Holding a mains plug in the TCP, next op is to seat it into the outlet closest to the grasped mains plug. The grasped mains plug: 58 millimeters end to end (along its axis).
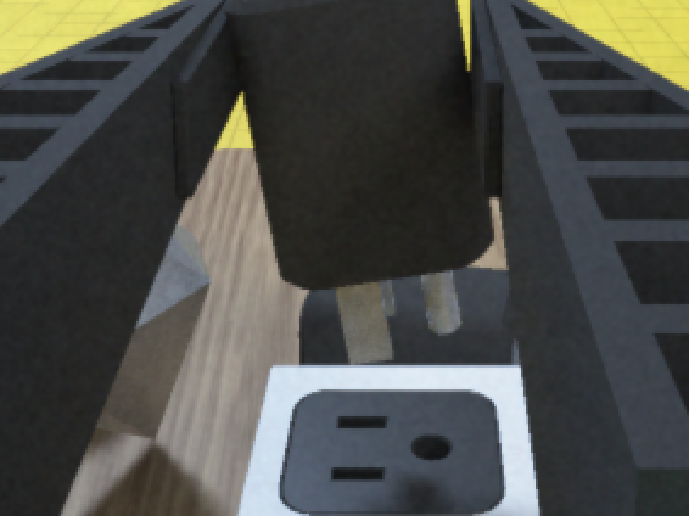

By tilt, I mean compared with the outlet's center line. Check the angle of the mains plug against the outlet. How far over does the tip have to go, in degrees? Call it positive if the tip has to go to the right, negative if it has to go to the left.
-9°
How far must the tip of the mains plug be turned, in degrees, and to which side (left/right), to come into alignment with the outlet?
9 degrees, left
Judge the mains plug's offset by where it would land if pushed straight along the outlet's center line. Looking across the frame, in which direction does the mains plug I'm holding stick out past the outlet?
To the right.
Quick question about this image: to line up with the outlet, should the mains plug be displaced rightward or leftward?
It should be displaced leftward.
